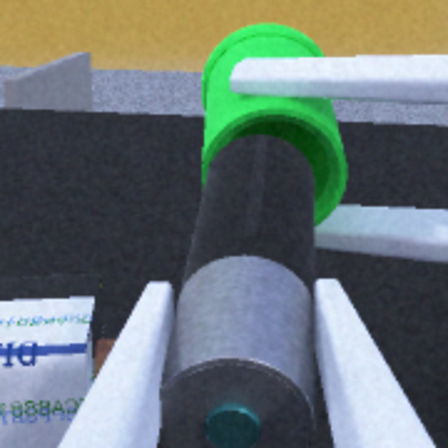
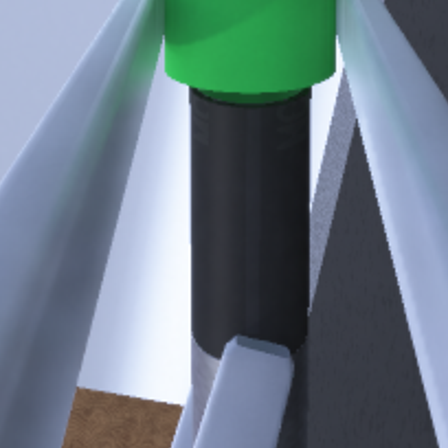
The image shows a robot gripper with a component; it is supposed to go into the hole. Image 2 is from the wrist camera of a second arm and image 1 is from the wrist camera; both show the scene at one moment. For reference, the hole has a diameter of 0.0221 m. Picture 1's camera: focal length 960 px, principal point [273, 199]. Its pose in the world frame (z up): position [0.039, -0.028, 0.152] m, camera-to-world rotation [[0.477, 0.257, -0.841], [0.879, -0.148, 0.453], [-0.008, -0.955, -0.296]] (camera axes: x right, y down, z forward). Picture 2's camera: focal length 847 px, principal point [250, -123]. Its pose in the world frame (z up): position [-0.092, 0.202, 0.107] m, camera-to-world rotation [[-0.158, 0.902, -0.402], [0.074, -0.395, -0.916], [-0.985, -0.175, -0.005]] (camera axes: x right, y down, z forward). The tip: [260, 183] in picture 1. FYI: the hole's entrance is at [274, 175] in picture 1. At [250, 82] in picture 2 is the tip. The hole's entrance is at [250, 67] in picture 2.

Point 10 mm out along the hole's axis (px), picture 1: [276, 199]
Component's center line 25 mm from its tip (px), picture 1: [253, 248]
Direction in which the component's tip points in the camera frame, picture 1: [0.04, -0.46, 0.89]
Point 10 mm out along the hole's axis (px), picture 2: [250, 125]
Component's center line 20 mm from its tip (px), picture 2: [250, 192]
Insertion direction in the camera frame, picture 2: [0.00, -1.00, -0.05]
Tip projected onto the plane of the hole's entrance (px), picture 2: [250, 62]
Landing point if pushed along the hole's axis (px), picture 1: [260, 176]
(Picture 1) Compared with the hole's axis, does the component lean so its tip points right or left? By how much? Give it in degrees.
4 degrees right
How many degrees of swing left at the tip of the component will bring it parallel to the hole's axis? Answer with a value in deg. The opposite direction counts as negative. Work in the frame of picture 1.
+4
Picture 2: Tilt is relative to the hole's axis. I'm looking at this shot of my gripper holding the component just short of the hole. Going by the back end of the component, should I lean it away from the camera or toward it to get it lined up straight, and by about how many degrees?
Toward the camera, 4°
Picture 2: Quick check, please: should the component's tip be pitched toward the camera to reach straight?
No
